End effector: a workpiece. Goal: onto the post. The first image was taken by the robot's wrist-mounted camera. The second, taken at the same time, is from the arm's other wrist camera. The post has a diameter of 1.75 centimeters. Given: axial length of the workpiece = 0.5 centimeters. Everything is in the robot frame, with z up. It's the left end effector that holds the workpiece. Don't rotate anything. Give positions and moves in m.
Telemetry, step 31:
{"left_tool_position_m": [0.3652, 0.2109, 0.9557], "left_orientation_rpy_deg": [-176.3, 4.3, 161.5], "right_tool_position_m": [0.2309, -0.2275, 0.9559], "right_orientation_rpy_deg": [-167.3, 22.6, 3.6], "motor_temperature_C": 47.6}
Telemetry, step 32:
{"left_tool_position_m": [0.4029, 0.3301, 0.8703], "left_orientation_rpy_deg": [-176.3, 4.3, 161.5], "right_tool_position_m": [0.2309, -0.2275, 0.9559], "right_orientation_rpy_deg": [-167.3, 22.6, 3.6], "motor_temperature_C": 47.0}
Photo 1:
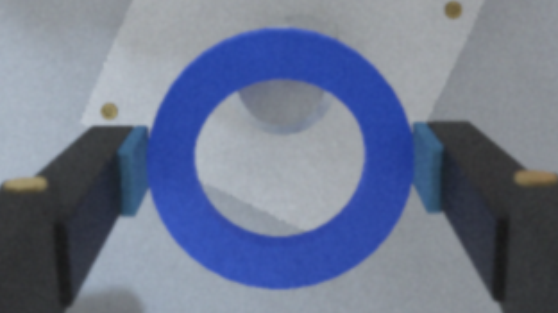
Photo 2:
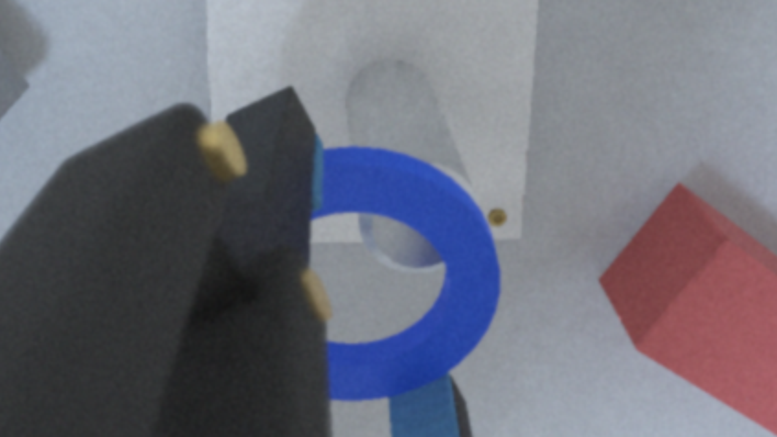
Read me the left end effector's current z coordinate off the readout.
0.8703
